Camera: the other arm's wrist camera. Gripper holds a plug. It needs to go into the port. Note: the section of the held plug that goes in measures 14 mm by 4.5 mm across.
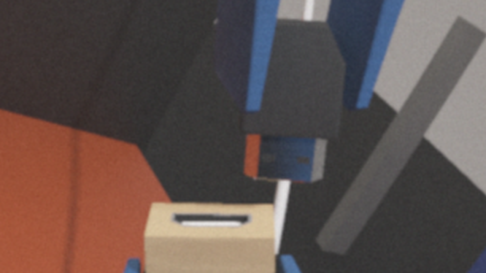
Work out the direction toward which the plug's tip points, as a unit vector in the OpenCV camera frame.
[-0.02, 0.91, 0.41]
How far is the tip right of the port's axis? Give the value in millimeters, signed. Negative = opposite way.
+13.2
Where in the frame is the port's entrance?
[211, 220]
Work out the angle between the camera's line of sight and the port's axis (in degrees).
64
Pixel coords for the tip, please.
[283, 176]
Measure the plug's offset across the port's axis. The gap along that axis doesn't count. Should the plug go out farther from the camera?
Yes
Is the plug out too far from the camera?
No
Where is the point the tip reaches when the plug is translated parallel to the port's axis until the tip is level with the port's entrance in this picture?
[280, 232]
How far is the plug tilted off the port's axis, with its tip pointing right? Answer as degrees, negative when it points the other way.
-3
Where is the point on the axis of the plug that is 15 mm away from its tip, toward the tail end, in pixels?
[290, 96]
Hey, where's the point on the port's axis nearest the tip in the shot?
[211, 164]
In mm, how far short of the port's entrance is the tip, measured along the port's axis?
11.4 mm
